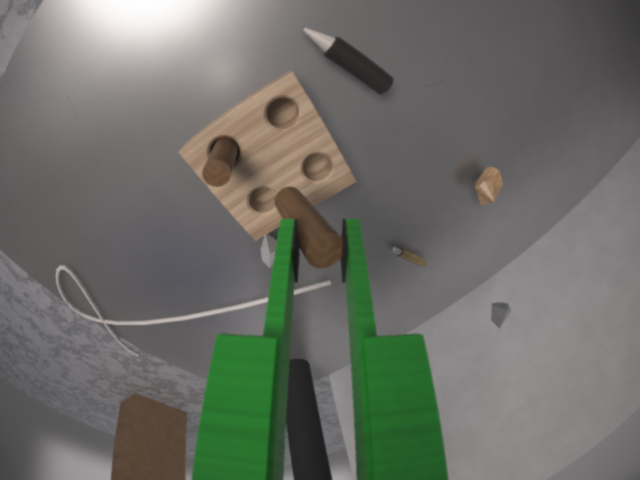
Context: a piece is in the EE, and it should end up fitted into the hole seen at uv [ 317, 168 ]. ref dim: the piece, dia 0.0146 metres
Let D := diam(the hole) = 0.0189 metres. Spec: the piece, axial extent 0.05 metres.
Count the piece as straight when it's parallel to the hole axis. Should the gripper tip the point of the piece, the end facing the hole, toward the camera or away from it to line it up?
Toward the camera

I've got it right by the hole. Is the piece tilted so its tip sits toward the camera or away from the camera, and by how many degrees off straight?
Tip away from the camera, 3°

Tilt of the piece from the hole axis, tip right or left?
left
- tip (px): (288, 200)
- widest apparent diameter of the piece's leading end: 29 px
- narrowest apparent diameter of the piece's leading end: 26 px
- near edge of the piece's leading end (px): (283, 187)
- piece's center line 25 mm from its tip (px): (303, 221)
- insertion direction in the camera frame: [-0.18, -0.59, 0.79]
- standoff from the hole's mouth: 38.2 mm
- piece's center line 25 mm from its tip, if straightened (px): (293, 227)
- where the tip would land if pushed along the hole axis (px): (283, 171)
